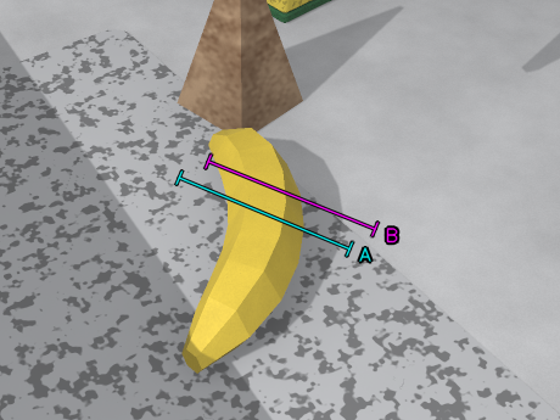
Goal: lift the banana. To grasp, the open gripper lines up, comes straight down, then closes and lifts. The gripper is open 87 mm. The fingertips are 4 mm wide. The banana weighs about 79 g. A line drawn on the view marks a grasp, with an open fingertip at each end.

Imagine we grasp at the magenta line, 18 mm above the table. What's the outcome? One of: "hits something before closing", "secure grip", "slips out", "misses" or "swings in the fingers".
slips out
